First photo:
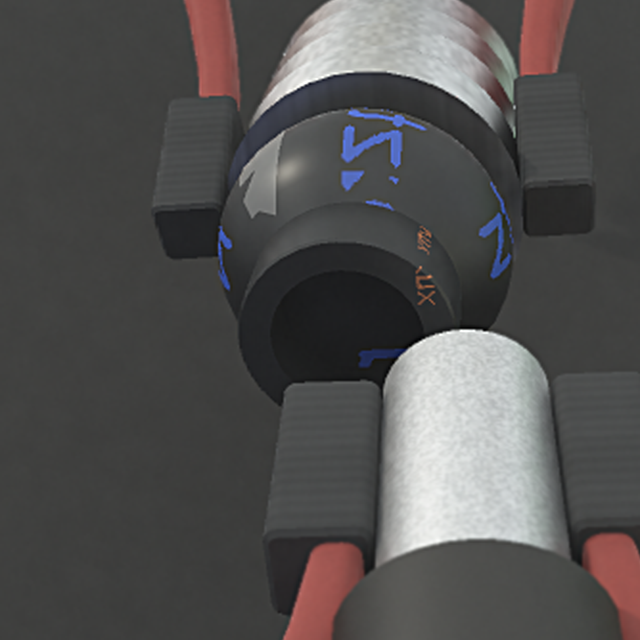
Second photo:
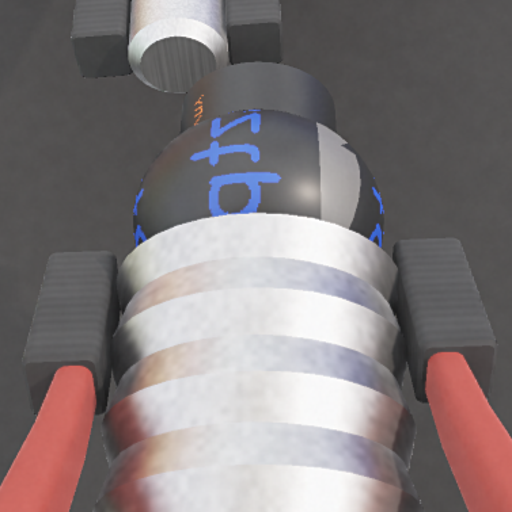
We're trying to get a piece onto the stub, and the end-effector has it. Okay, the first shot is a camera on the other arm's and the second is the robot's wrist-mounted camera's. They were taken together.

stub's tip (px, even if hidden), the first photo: [465, 386]
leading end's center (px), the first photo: [347, 339]
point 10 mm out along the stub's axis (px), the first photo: [463, 330]
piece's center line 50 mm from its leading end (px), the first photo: [386, 161]
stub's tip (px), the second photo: [178, 65]
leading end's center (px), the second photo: [258, 113]
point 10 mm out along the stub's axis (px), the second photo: [177, 108]
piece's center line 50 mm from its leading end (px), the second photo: [258, 420]
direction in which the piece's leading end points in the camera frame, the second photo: [0.01, -0.81, 0.59]
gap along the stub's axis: 11.0 mm
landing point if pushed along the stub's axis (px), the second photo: [255, 65]
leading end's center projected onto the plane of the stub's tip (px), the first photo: [342, 401]

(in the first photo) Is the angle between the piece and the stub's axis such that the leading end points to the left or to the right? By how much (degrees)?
left, 3°

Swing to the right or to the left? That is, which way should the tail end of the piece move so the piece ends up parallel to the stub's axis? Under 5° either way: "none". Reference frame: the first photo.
none

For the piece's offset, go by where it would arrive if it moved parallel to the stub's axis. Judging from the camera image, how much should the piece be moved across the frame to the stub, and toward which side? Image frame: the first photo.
12.3 mm toward the right

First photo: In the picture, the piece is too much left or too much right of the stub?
Too much left

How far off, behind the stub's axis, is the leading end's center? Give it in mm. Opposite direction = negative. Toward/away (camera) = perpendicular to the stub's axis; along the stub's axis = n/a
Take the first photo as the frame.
2.2

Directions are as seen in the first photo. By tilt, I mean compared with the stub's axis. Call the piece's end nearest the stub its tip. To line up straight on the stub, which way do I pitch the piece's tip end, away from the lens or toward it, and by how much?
Away from the lens, 4°

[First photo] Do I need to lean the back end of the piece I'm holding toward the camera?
Yes.

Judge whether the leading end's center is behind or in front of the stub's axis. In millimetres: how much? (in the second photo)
behind, 0.6 mm

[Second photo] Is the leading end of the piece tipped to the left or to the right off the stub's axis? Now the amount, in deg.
right, 3°

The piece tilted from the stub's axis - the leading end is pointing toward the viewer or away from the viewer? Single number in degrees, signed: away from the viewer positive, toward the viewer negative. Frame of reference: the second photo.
-5
